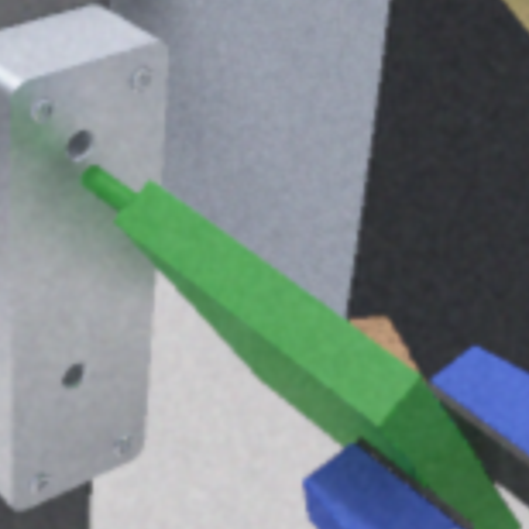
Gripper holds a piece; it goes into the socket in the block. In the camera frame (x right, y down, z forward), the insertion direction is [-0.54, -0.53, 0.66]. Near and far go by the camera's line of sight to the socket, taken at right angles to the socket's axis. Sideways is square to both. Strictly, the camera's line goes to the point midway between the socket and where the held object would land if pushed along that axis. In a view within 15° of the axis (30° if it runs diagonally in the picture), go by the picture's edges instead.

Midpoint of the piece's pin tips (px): (153, 245)
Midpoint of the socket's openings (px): (77, 266)
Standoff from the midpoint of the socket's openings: 2 mm
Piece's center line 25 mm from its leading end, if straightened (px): (252, 320)
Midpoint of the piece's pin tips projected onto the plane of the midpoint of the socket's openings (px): (145, 239)
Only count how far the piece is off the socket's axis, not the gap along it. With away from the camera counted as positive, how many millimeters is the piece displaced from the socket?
9 mm
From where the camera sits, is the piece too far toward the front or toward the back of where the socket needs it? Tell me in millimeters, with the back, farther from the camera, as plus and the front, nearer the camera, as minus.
+9 mm
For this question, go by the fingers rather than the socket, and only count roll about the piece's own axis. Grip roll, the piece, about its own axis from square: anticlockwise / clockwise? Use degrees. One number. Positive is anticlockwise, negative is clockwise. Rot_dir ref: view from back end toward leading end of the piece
22
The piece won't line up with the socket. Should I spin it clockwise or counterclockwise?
Spin it 37° clockwise.
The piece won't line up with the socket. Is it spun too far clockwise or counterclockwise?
It's spun 37° too far counterclockwise.
